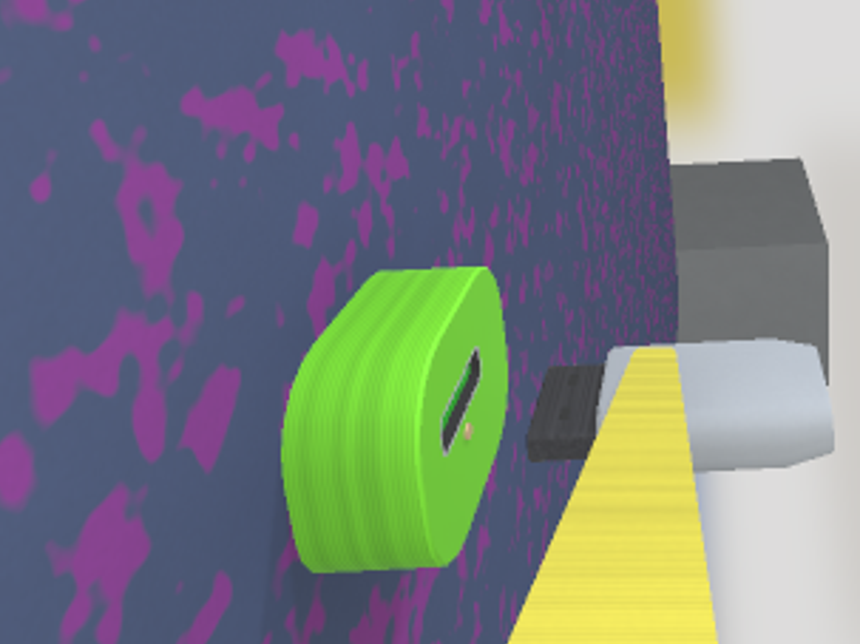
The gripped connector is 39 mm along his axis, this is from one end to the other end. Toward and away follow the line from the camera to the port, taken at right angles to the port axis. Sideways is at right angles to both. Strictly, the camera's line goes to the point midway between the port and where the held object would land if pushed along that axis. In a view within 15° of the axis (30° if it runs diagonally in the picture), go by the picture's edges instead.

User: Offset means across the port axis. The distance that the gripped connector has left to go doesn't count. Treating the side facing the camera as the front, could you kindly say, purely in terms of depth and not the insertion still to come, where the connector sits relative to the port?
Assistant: Behind it

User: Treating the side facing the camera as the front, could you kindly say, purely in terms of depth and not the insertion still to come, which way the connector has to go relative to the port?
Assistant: Toward the front

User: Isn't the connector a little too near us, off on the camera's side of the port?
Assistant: No

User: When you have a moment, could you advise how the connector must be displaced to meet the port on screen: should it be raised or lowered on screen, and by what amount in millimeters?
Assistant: Raised, 2.2 mm

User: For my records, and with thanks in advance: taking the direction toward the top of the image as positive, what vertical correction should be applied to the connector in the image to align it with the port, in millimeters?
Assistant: +2.2 mm

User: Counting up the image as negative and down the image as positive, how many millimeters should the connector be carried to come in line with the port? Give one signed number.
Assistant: -2.2 mm
